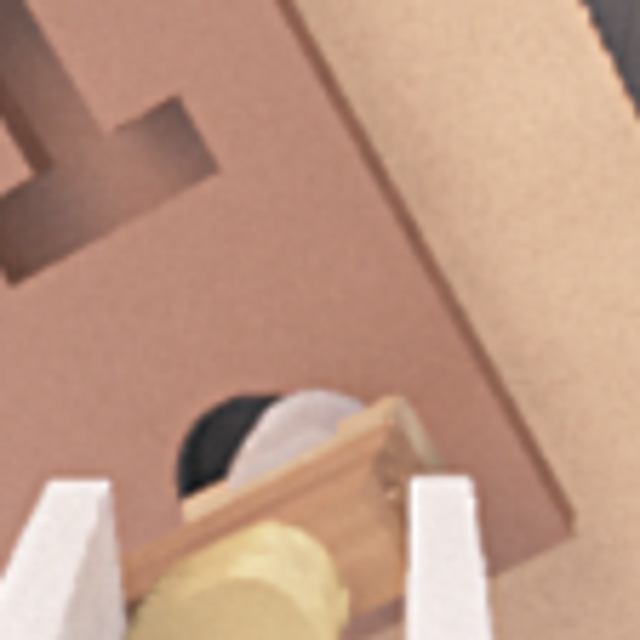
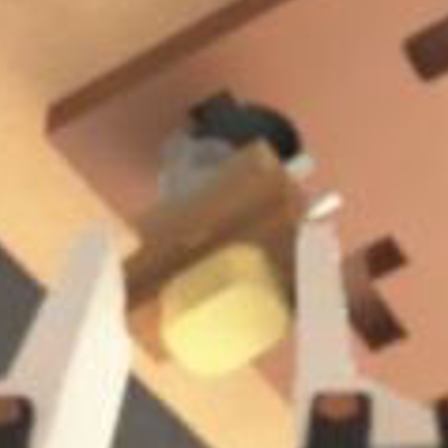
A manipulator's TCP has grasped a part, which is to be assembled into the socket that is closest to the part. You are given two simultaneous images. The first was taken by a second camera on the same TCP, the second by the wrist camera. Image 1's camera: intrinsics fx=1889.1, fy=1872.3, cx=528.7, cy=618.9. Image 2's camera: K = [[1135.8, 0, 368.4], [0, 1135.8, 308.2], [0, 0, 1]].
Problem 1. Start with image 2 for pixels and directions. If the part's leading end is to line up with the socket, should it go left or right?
Right
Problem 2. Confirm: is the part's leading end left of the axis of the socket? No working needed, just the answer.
Yes
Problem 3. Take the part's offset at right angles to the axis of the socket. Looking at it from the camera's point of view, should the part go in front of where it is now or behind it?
front
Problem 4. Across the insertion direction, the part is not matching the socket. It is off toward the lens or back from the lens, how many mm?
Back from the lens, 3.3 mm.
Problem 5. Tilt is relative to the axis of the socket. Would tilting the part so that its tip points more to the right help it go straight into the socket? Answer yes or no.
yes
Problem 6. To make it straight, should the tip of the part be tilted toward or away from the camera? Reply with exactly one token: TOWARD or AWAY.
TOWARD
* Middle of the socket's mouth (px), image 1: [266, 482]
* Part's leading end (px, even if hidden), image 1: [326, 459]
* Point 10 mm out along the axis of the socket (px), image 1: [247, 508]
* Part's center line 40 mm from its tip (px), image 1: [238, 626]
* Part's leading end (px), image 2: [206, 178]
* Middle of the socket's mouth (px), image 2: [245, 152]
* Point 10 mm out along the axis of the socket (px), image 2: [249, 186]
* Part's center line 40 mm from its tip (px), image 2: [224, 309]
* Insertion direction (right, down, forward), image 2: [-0.14, -0.67, 0.73]
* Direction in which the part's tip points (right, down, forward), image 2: [-0.18, -0.58, 0.79]
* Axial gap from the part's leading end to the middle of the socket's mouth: 2.2 mm
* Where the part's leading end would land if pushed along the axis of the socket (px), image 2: [205, 170]
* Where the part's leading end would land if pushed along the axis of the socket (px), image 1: [330, 454]
